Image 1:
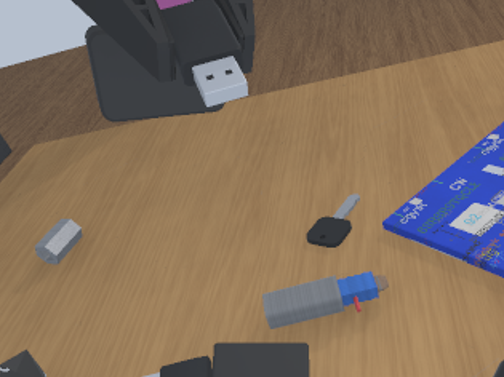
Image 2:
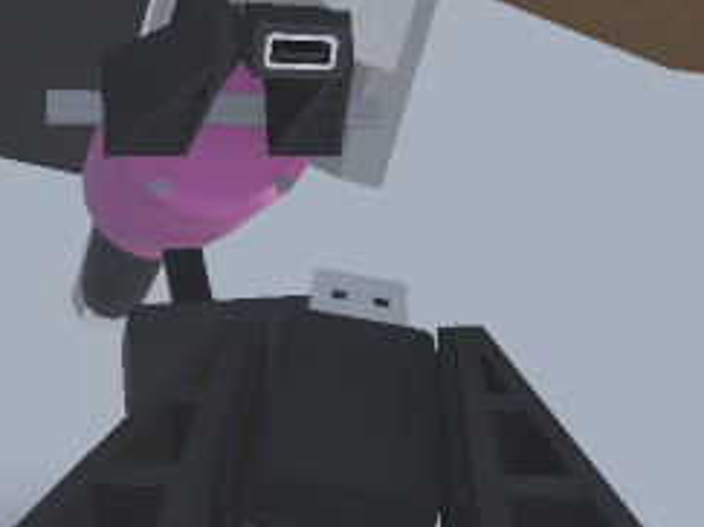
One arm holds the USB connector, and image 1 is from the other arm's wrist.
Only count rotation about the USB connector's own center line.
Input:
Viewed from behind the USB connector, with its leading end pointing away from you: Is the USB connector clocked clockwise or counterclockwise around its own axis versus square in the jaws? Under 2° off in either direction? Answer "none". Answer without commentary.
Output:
Clockwise
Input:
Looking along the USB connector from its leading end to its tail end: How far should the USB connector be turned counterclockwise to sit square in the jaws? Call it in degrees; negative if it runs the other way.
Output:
-11
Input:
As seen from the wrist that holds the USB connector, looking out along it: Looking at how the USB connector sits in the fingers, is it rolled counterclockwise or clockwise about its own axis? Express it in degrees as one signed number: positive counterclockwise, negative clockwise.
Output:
-11
